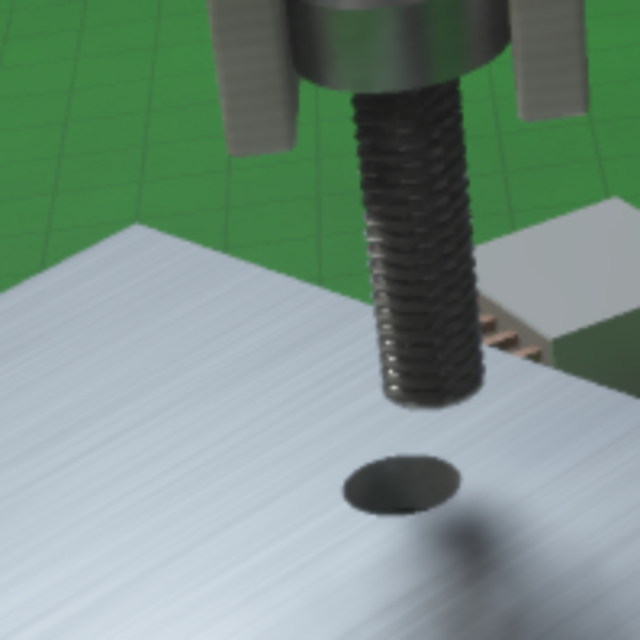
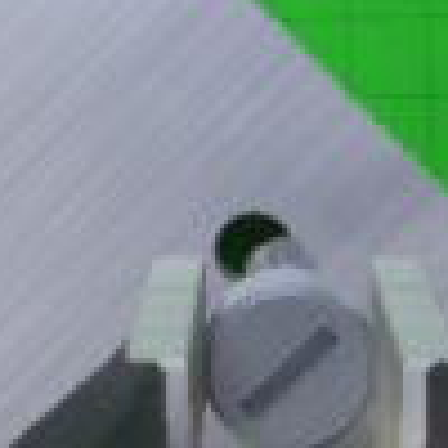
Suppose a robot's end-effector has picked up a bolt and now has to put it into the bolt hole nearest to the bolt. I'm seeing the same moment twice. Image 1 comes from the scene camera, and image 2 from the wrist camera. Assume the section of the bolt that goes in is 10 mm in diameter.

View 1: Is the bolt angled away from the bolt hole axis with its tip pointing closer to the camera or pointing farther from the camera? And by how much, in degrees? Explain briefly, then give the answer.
If it were straight, the bolt would be seen about 61° from end-on
It's seen about 61° from end-on
Its back end leans 61 - 61 = 0°
Answer: 0°

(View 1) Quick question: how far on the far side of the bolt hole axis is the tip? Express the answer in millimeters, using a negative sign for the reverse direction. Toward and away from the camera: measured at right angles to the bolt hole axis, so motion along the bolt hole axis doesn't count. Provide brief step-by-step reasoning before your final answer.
View 1: tip at [433, 386], bolt hole at [401, 484]
View 2: tip at [282, 273], bolt hole at [253, 250]
Let g be the gap along the axis, d the offset away from view 1's camera, and s the offset to the right in view 1
s ≈ 4.0 mm
In view 1 it looks 8.8 mm out along the axis: 0.86 g + 0.51 d = 8.8
In view 2 it looks 3.1 mm out along the axis: 0.23 g - 0.97 d - 0.05 s = 3.1
Solving: g = 10.7 mm, d = -0.9 mm
Answer: -0.9
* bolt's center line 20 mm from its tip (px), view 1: [415, 192]
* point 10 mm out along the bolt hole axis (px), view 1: [391, 394]
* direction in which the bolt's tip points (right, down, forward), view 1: [0.18, 0.80, 0.57]
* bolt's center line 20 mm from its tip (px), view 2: [285, 314]
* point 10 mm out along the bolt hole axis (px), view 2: [253, 267]
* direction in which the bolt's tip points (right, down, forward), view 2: [0.00, -0.14, 0.99]
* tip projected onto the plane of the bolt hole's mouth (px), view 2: [281, 255]
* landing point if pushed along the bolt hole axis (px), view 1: [443, 484]

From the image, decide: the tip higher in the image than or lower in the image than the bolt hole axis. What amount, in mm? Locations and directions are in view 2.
0.6 mm lower

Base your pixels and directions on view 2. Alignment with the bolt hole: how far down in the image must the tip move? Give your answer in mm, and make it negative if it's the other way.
-0.6
